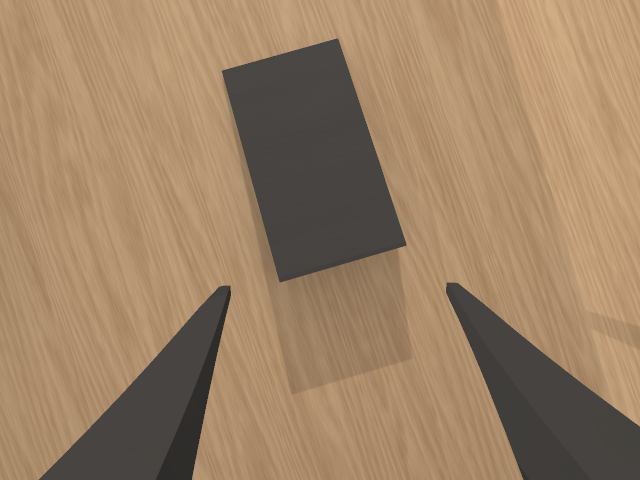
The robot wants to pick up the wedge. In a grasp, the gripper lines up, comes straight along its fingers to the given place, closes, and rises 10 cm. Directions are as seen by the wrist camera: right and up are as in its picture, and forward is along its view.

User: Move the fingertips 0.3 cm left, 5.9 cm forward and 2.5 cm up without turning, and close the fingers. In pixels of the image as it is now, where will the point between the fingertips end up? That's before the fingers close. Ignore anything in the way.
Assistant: [327, 219]

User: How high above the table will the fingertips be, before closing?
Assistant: 1.5 cm

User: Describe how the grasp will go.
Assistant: It's held firmly, and lifts cleanly.
